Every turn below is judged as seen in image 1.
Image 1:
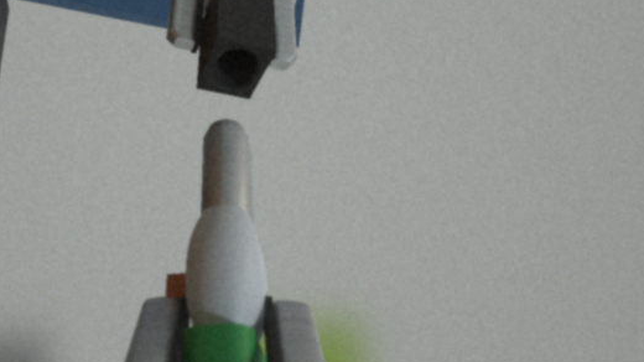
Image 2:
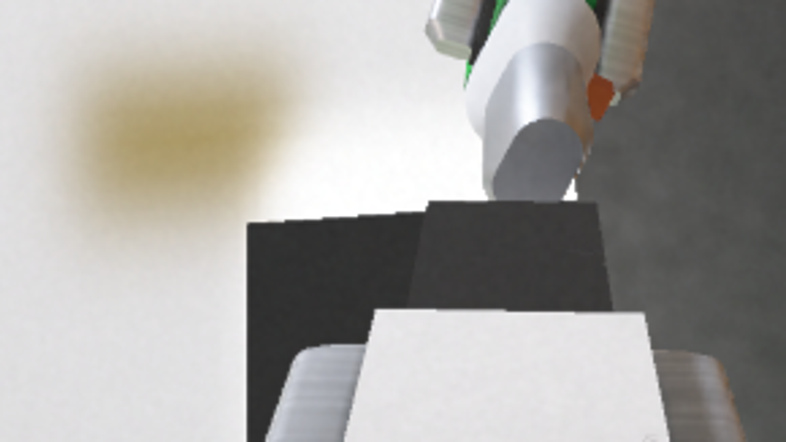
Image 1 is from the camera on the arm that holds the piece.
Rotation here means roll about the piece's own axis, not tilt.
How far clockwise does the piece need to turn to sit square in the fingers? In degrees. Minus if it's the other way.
10
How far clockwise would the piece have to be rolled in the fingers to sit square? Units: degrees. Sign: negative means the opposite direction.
10
